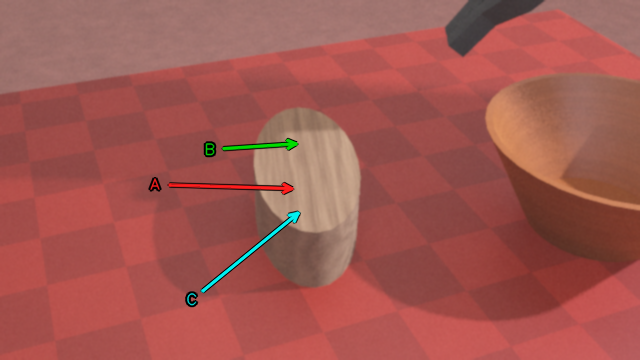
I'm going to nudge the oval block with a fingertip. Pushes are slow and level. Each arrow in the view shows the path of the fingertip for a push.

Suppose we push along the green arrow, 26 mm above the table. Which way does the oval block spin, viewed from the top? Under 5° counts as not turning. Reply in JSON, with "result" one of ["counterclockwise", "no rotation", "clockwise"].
{"result": "clockwise"}
